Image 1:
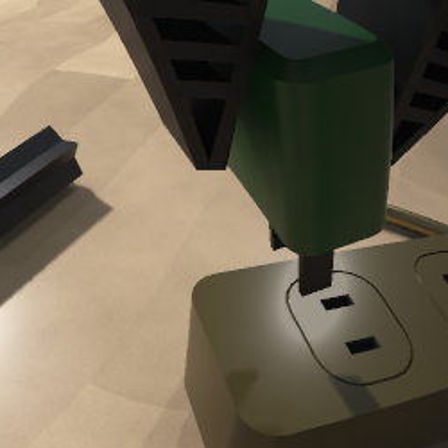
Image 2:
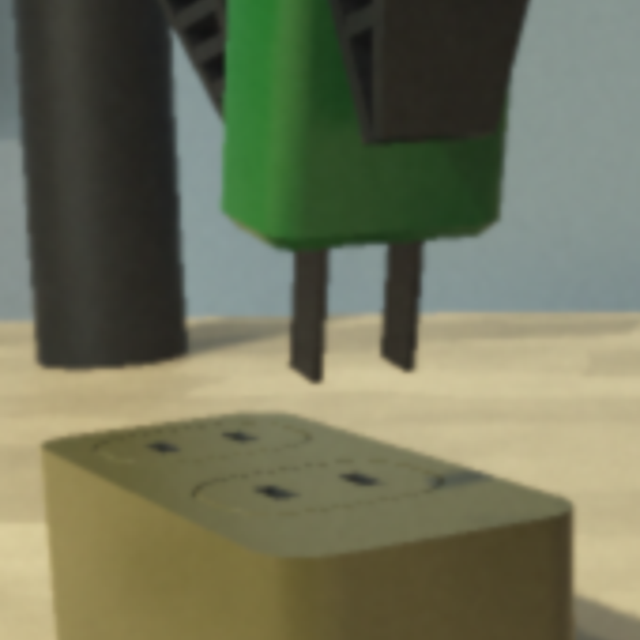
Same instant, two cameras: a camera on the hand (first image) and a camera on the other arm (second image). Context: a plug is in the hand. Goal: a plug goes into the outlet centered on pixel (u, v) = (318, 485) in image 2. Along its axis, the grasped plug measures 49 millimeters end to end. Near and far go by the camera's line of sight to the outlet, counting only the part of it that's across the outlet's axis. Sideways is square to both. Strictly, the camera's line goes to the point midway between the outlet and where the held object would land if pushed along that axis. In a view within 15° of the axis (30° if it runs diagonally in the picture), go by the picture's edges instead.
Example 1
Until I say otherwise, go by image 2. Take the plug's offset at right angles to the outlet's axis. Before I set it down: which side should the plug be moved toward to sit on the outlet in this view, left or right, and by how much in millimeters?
Left, 4.9 millimeters
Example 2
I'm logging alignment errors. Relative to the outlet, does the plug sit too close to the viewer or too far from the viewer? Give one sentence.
It sits too close to the viewer.
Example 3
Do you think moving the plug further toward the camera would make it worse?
Yes
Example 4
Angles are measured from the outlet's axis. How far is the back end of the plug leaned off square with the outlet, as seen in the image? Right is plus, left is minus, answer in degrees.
5.5°
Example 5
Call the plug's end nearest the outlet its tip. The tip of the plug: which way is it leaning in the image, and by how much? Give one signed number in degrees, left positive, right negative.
5.5°
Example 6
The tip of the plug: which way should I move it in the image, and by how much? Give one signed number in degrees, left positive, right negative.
-5.5°
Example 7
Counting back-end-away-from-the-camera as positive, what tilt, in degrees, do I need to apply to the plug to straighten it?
10.5 degrees
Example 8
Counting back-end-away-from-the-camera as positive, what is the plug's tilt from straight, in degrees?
-10.5 degrees
